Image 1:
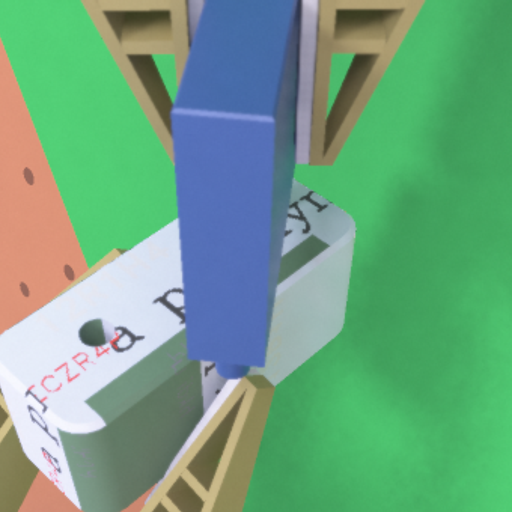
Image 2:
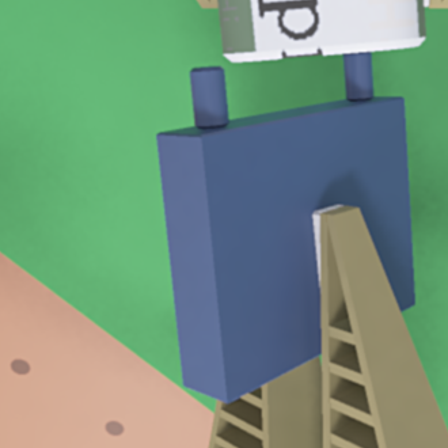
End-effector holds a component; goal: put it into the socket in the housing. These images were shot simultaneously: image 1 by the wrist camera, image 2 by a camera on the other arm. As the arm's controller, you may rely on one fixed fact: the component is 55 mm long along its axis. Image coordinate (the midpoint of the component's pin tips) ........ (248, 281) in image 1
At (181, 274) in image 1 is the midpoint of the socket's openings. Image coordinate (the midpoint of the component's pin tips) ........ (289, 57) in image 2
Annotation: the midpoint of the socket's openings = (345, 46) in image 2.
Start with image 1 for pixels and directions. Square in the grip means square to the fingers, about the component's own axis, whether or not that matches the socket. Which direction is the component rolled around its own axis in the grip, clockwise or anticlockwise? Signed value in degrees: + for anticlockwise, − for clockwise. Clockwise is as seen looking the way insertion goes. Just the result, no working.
-7.3
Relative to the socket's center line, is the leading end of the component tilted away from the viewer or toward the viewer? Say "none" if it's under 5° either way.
none
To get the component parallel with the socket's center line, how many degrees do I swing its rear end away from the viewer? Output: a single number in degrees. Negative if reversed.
0.6
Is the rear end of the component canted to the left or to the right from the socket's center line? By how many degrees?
Right, 0.6°
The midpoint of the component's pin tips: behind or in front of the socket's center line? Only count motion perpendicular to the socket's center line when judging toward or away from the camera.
In front
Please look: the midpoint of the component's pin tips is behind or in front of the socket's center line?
In front
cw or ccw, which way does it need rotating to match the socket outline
cw
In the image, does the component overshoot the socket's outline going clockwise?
No.
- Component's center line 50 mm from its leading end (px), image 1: (253, 23)
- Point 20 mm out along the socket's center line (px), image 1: (174, 188)
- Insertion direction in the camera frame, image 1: [0.01, 0.62, 0.78]
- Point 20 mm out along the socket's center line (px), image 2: (355, 159)
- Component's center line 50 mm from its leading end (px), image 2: (309, 317)
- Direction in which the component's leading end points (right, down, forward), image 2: [-0.07, -0.98, -0.17]
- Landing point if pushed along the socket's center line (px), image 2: (288, 50)
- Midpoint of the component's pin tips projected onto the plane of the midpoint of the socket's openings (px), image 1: (248, 286)
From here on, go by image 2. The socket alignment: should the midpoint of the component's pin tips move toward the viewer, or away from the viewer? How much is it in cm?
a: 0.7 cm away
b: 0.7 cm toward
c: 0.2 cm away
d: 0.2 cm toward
b
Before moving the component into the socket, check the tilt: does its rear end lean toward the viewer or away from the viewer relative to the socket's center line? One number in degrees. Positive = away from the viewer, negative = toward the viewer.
0.1
